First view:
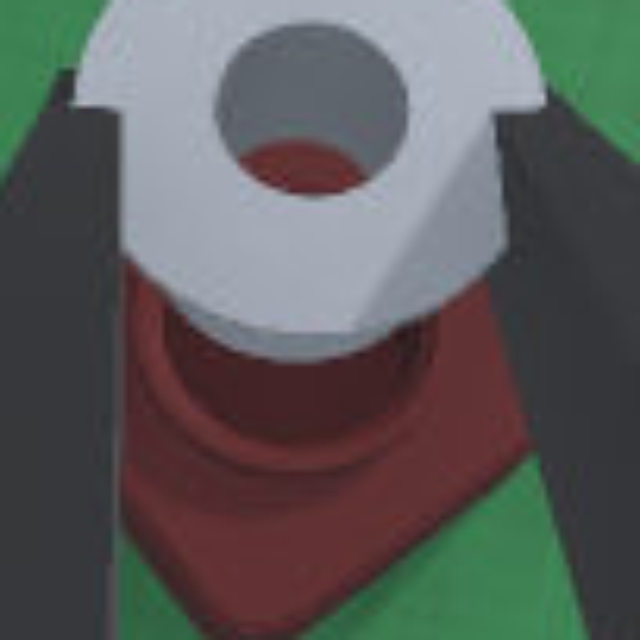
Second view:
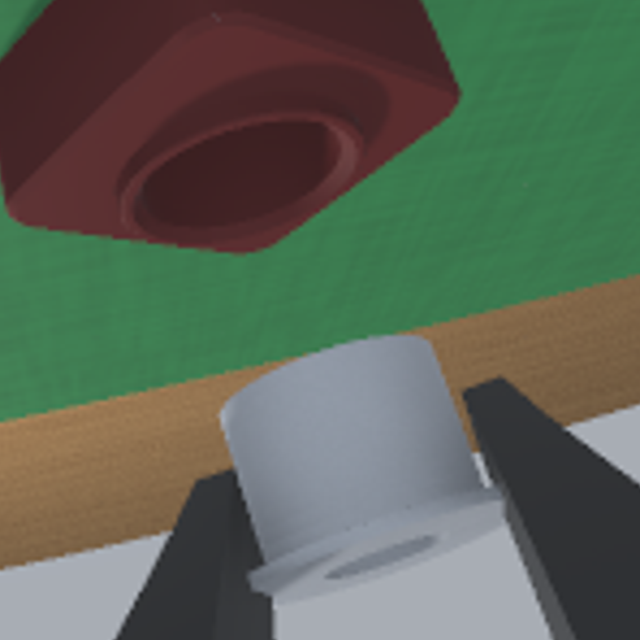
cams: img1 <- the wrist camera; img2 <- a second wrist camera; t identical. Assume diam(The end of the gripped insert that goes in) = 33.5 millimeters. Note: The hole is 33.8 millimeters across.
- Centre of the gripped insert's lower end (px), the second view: [326, 385]
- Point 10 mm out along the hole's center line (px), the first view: [300, 292]

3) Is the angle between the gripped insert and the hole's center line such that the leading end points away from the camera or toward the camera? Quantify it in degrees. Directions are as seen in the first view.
Away, 0.5°

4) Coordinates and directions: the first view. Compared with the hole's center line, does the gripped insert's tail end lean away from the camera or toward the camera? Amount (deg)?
Toward, 0.5°
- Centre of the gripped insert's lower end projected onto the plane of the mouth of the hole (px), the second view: [261, 179]
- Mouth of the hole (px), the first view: [294, 318]
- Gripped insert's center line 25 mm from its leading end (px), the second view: [381, 543]
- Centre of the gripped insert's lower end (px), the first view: [296, 215]
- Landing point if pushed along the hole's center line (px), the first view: [272, 321]
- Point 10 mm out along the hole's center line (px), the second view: [262, 240]
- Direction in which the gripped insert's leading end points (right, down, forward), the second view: [-0.29, -0.86, 0.41]
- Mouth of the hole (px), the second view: [245, 186]
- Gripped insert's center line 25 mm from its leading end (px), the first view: [310, 116]

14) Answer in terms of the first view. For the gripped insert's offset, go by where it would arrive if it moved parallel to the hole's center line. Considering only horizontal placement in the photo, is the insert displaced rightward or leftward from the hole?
It's displaced leftward.

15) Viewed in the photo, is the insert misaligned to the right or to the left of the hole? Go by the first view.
Left
